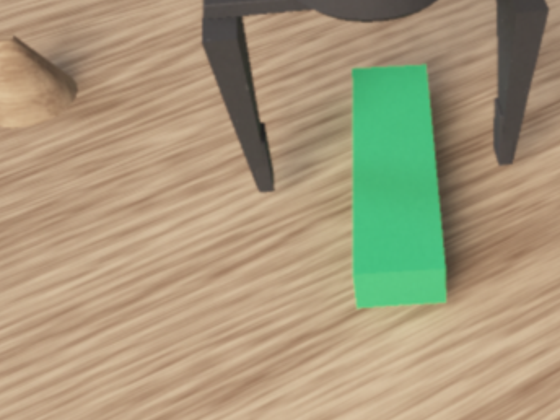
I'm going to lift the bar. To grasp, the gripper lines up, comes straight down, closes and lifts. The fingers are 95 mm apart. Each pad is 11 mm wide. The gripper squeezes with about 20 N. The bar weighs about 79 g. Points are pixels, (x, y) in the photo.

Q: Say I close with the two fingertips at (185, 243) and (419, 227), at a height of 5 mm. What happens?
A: A finger hits the bar on the way in.
